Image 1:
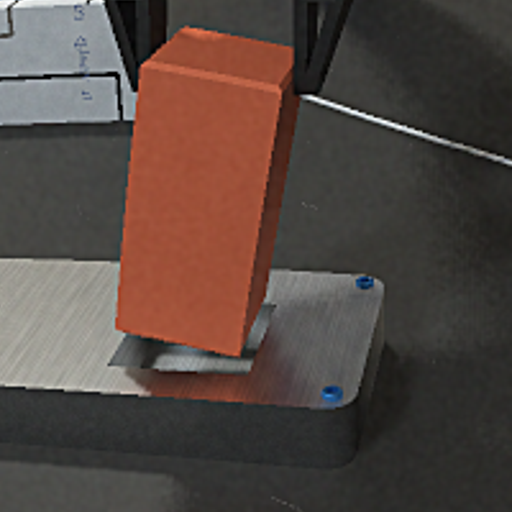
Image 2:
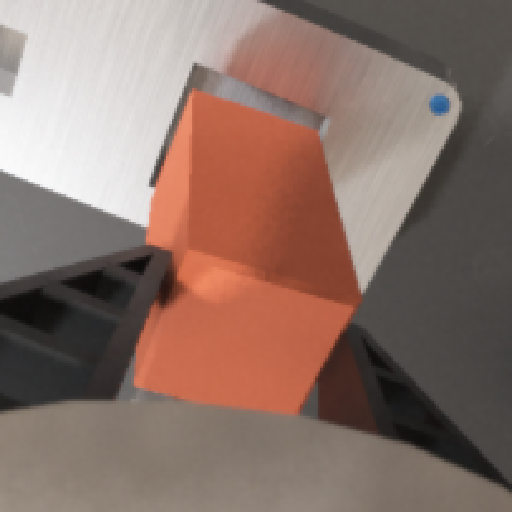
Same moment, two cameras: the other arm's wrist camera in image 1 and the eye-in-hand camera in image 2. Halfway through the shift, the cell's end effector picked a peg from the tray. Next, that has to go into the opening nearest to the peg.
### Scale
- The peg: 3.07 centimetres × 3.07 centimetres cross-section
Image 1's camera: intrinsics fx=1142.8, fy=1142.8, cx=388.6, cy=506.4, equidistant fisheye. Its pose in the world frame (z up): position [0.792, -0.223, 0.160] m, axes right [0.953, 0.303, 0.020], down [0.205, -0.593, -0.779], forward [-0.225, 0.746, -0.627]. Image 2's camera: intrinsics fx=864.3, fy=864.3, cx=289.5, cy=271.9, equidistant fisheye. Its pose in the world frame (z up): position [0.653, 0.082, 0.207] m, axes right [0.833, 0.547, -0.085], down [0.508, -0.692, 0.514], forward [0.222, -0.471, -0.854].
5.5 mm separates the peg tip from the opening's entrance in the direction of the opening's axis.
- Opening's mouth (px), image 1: [194, 333]
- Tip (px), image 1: [192, 315]
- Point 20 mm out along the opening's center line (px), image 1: [188, 262]
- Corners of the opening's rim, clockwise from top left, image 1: [148, 297], [276, 304], [247, 375], [106, 365]
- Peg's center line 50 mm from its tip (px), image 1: [217, 128]
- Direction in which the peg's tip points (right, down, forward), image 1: [-0.20, 0.75, 0.63]
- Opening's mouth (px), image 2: [236, 152]
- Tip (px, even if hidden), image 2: [232, 163]
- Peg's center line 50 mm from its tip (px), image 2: [240, 287]
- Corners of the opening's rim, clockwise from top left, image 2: [193, 61], [332, 118], [276, 237], [147, 185]
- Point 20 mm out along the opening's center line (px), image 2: [223, 188]
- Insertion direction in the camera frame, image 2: [0.09, -0.51, 0.85]
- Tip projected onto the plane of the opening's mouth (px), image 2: [235, 154]
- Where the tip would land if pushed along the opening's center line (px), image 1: [194, 334]
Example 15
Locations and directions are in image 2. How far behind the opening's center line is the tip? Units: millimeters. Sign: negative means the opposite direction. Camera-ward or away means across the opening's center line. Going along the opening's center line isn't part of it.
0.5
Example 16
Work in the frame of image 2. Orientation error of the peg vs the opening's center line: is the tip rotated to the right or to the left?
Left
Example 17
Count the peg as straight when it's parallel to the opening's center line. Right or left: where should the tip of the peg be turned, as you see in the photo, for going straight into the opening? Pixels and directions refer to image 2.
right
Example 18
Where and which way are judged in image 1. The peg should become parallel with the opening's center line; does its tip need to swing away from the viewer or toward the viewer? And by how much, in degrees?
Toward, 3°
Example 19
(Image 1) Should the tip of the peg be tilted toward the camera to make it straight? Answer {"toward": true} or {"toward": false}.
{"toward": true}
